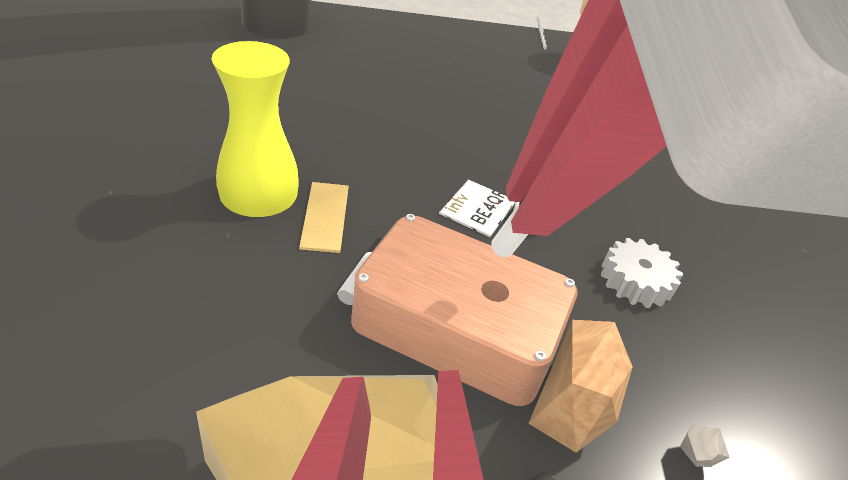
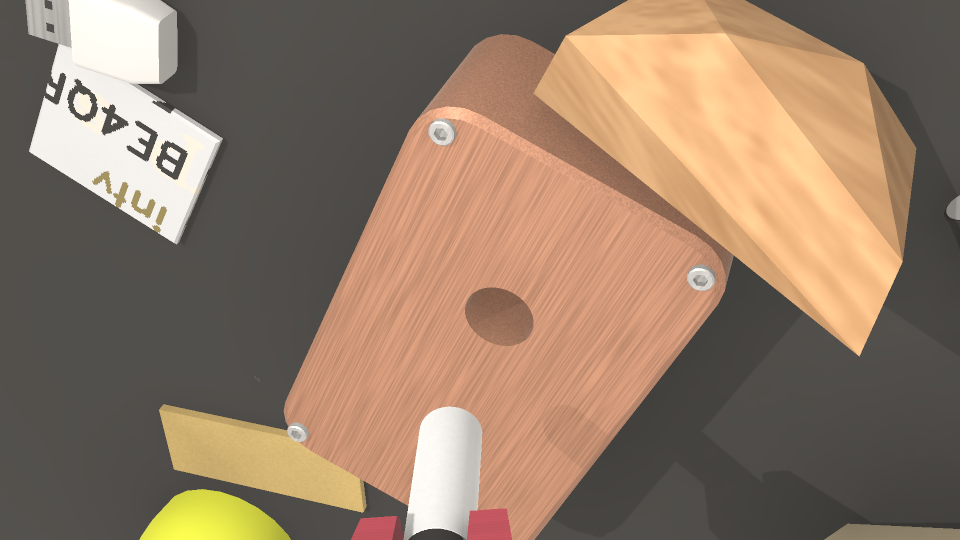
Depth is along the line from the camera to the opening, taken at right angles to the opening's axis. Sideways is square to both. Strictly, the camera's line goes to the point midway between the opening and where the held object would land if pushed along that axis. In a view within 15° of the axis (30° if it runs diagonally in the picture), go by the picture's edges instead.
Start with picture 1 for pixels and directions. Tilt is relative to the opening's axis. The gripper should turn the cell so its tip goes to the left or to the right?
So the tip goes to the right.
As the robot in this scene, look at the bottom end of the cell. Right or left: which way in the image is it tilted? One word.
left
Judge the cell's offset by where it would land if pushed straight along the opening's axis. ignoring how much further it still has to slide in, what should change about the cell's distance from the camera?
make it farther
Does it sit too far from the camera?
No.
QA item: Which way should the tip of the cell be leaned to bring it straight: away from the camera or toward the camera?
The tip should be leaned 13° toward the camera.
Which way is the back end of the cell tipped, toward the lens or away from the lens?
Toward the lens
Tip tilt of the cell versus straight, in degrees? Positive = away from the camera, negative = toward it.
+13°
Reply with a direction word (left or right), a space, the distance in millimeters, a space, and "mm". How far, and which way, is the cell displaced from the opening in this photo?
left 2.8 mm
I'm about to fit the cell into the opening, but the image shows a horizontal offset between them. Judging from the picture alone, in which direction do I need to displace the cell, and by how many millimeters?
Right, 2.8 mm.
